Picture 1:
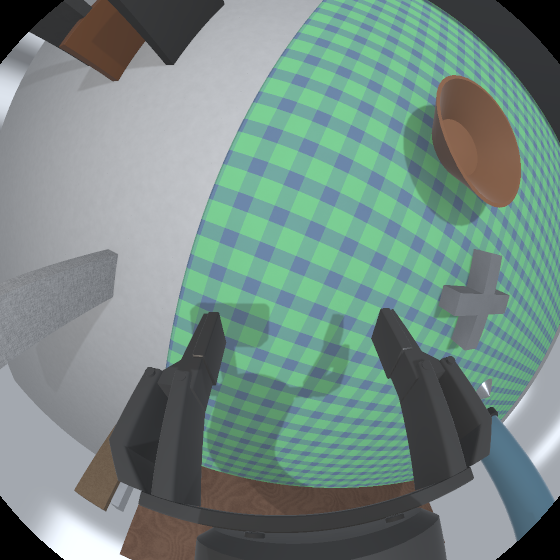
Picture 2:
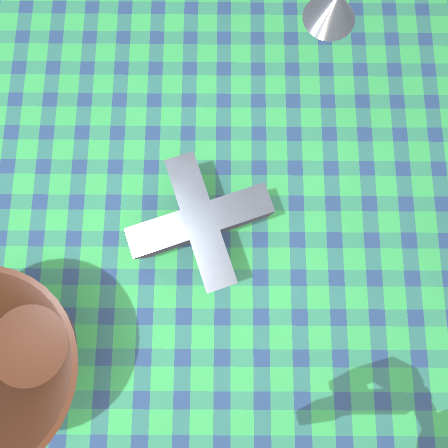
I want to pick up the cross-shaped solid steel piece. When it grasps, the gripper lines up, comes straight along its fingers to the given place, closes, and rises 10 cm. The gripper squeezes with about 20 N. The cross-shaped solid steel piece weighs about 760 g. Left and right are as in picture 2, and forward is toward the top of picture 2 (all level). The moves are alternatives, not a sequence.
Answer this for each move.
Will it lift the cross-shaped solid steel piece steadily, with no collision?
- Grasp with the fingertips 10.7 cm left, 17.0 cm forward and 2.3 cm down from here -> No.
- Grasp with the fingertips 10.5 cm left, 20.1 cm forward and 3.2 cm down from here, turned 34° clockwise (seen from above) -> No.
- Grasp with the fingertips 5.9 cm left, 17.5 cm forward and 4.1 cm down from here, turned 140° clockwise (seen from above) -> Yes.
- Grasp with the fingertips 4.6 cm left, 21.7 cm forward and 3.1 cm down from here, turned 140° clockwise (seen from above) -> No.
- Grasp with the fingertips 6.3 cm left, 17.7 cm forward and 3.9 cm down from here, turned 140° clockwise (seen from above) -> Yes.
